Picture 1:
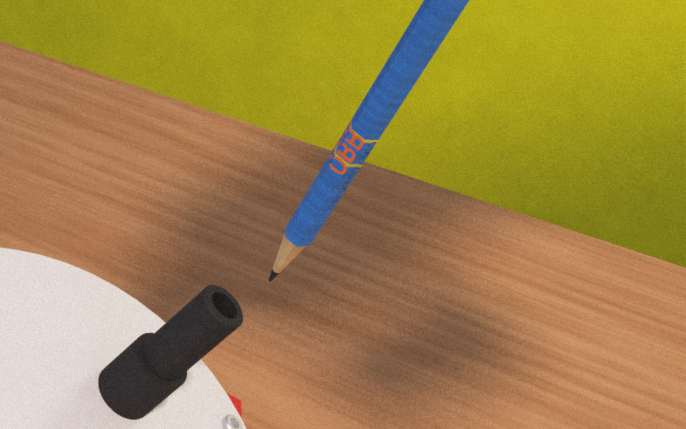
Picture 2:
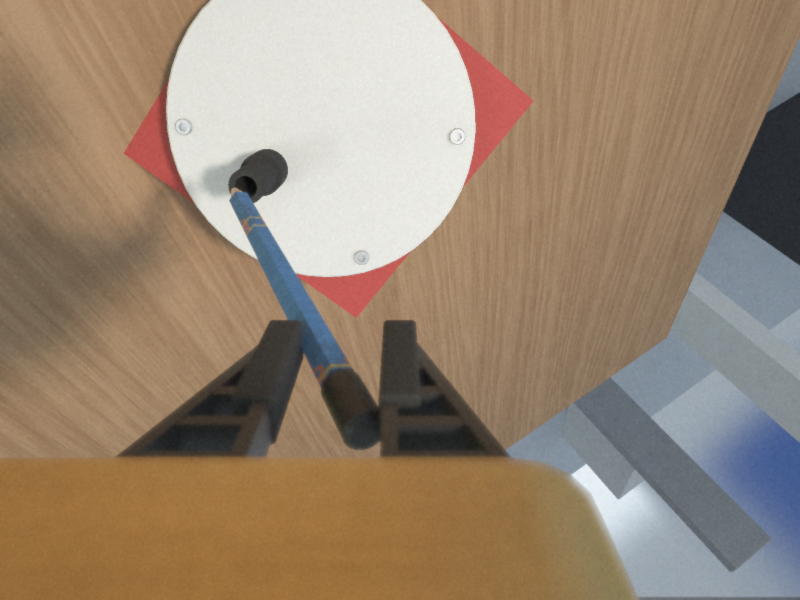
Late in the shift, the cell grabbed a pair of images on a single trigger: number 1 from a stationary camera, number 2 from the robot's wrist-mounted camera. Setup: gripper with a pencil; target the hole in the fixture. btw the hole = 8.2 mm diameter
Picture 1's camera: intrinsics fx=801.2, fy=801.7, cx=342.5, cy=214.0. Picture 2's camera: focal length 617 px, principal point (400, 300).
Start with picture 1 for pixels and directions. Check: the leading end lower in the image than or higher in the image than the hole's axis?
Lower

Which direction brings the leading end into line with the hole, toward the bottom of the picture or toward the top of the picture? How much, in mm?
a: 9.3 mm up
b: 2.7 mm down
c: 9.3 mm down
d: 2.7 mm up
d

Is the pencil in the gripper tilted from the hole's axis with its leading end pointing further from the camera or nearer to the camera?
Further

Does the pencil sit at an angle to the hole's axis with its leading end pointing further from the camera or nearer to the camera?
Further

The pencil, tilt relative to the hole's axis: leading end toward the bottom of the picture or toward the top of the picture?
Down
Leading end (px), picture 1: (269, 280)
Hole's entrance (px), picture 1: (224, 305)
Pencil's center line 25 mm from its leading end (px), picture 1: (311, 214)
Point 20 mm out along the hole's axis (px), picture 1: (277, 258)
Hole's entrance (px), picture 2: (245, 187)
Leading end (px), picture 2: (232, 187)
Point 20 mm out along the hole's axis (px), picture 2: (232, 198)
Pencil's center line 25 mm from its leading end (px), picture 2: (244, 208)
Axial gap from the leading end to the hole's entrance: 14.5 mm
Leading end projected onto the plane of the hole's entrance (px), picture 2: (242, 180)
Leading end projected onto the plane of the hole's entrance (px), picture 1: (231, 313)
